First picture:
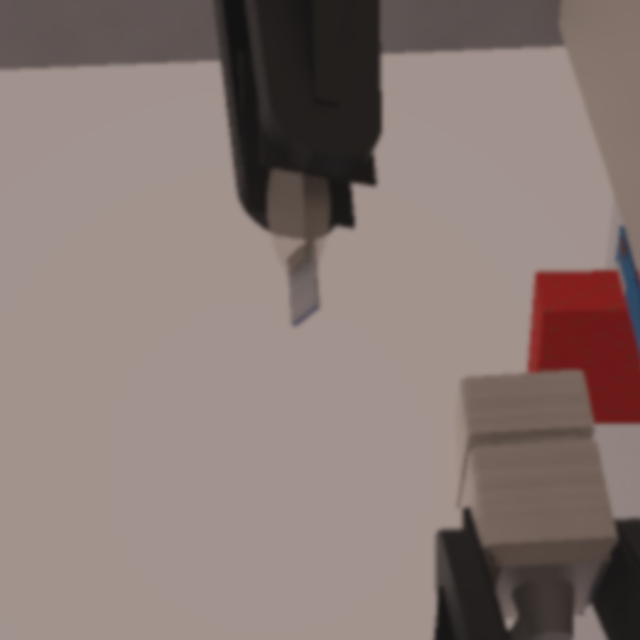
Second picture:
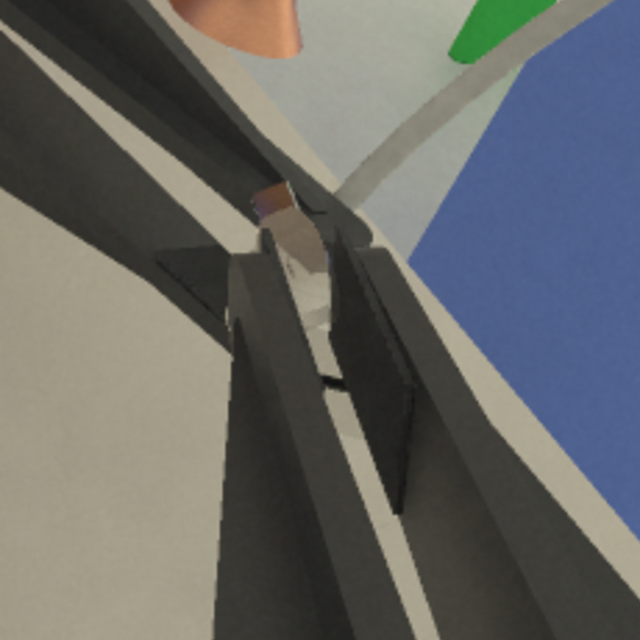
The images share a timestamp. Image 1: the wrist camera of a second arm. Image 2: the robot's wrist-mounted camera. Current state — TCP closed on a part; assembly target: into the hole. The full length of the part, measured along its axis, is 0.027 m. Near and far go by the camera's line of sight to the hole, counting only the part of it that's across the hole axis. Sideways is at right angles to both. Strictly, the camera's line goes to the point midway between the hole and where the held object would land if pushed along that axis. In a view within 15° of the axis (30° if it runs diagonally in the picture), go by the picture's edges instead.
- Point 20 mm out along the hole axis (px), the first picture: [492, 289]
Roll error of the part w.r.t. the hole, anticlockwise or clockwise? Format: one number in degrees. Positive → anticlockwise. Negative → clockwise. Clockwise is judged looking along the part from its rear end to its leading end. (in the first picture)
41.6
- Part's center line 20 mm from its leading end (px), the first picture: [296, 185]
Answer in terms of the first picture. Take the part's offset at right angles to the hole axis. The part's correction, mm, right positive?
22.8 mm
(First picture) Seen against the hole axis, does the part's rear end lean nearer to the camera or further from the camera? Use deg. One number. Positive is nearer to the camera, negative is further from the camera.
0.0
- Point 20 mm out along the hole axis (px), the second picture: [369, 485]
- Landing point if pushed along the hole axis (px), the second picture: [266, 179]
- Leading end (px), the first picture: [305, 316]
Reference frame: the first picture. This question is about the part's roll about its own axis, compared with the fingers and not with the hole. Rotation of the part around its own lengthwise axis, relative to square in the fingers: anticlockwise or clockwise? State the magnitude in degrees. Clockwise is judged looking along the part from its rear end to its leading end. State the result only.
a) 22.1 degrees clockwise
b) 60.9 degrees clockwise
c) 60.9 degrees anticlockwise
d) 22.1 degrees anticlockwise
d
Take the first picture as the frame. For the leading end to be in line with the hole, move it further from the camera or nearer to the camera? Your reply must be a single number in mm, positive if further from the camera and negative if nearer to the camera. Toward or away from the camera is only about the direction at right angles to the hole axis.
21.8
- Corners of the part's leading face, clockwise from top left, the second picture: [250, 195], [287, 180], [290, 186], [253, 201]
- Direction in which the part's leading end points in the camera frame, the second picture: [-0.01, -0.46, 0.89]
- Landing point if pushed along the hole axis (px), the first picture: [306, 337]
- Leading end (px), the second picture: [270, 190]
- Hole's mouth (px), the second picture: [333, 383]
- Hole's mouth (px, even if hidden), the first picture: [513, 415]
